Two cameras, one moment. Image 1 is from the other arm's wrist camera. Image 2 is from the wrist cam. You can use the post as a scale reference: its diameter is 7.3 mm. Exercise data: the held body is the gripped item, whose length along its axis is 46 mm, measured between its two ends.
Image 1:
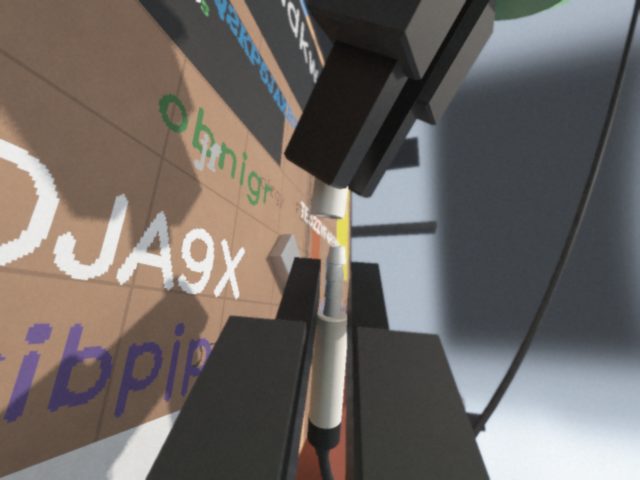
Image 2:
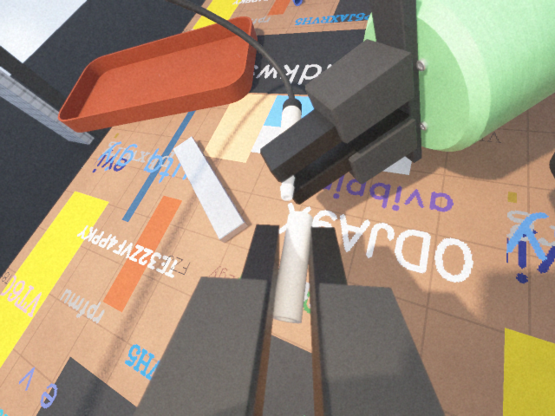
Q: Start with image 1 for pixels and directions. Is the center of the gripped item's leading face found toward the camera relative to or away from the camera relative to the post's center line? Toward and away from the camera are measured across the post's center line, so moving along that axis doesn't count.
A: Toward
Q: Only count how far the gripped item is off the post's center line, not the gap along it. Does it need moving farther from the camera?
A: Yes.
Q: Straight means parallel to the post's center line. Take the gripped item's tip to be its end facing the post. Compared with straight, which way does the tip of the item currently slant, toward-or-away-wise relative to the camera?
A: Toward the camera
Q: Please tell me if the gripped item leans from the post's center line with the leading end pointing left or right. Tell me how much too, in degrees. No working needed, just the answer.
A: 4 deg left
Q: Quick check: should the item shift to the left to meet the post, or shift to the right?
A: It should shift to the right.
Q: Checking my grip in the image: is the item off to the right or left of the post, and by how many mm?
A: Left, 4.6 mm
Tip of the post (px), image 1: [337, 246]
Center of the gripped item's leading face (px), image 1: [326, 216]
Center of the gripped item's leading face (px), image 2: [300, 217]
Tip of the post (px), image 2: [286, 197]
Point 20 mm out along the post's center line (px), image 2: [284, 232]
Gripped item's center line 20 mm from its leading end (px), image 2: [295, 255]
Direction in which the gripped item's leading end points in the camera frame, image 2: [0.18, -0.83, 0.54]
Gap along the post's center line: 10.8 mm
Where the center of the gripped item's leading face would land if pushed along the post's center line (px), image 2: [301, 199]
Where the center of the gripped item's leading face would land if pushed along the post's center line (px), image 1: [324, 246]
